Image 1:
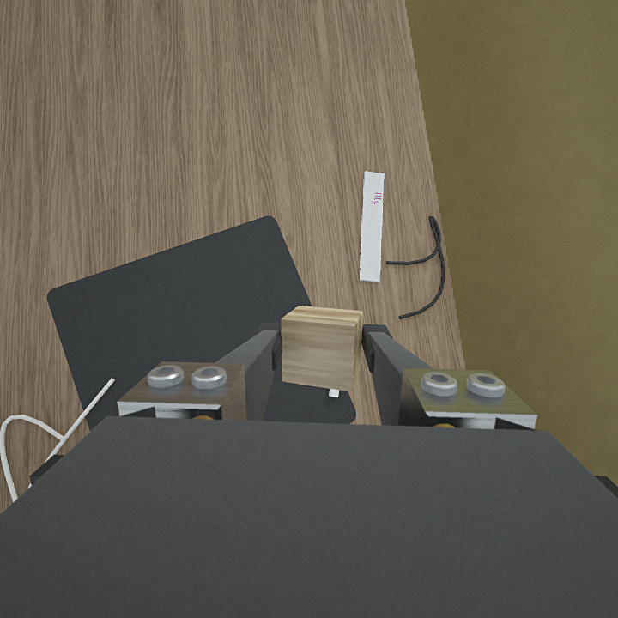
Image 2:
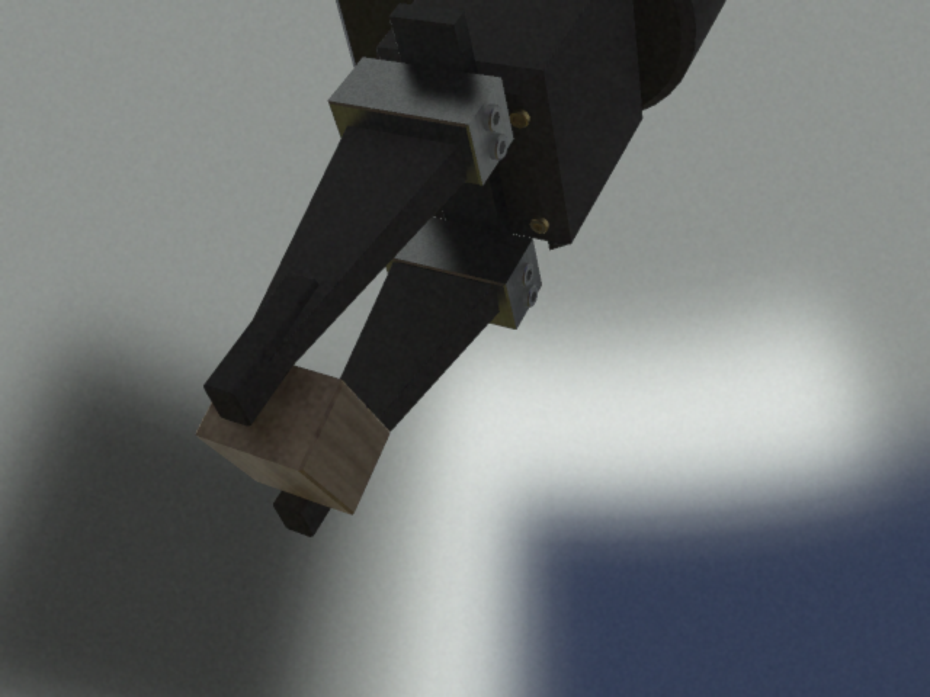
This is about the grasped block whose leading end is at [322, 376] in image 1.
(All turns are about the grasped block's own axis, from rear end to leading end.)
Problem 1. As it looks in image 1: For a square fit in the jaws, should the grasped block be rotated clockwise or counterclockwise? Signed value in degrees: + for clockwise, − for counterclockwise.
-14
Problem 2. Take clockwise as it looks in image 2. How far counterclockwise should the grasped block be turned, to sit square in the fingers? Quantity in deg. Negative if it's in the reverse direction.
-14
